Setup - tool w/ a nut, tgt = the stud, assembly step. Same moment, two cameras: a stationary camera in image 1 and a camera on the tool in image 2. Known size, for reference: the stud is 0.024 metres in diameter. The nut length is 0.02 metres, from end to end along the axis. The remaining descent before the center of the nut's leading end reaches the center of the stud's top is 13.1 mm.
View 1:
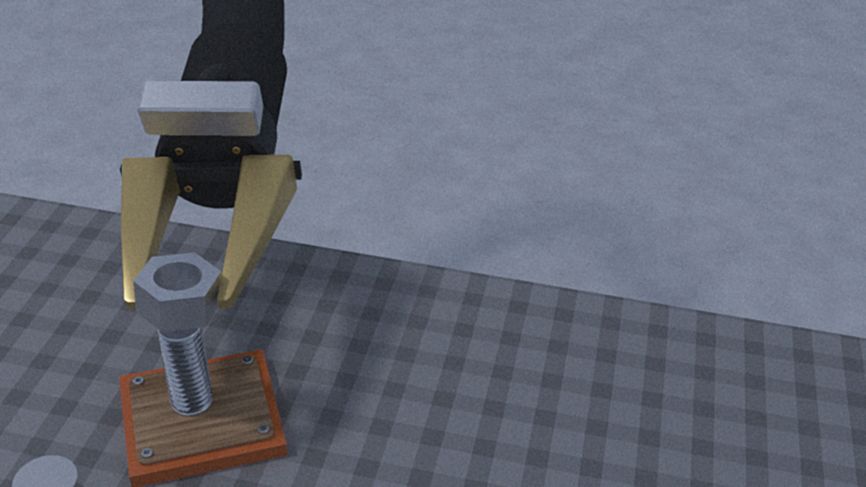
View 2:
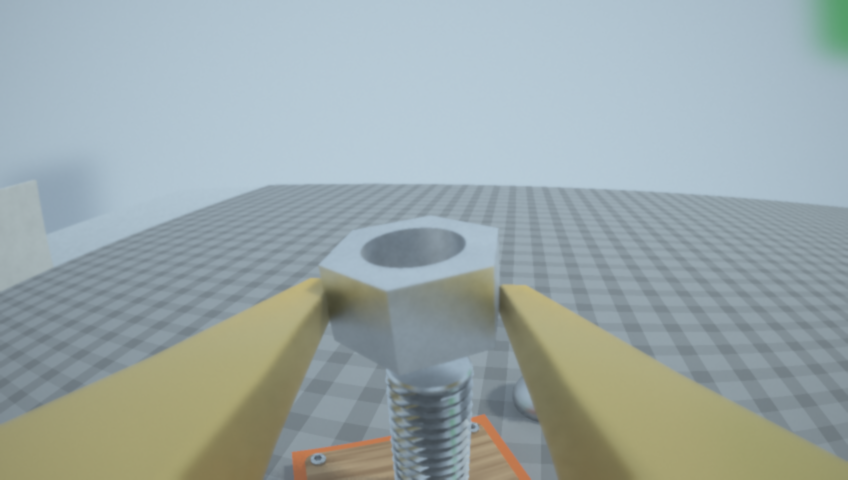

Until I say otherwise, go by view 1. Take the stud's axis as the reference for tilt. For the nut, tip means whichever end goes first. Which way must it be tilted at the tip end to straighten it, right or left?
right
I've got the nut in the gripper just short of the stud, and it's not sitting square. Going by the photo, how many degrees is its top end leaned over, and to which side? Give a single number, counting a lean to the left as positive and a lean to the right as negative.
-4.7°
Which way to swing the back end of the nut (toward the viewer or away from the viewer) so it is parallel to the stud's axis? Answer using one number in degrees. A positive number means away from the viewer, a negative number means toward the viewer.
-3.0
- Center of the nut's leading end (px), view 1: [179, 307]
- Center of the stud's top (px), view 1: [179, 325]
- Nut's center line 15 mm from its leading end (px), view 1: [178, 284]
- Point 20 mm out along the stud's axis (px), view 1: [174, 297]
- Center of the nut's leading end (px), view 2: [420, 320]
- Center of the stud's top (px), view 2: [429, 363]
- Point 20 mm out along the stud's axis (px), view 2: [427, 295]
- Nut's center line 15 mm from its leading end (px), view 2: [415, 266]
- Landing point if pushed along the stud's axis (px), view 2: [422, 364]
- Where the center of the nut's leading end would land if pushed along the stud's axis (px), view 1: [182, 325]
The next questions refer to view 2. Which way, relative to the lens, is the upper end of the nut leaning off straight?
Toward the lens
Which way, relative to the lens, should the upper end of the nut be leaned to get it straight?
Away from the lens
